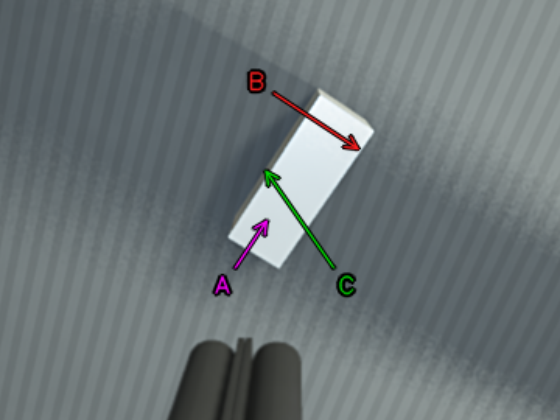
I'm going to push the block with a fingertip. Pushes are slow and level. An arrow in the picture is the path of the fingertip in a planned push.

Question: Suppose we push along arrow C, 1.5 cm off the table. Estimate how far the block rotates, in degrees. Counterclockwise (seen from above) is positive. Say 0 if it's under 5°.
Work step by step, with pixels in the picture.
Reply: The push goes from (333, 267) to (266, 171).
In the picture, it goes mostly up.
The center of mass is at (298, 176).
The push's line passes left of the center of mass.
Pushing up, left of the center of mass, turns it clockwise.
Answer: -53
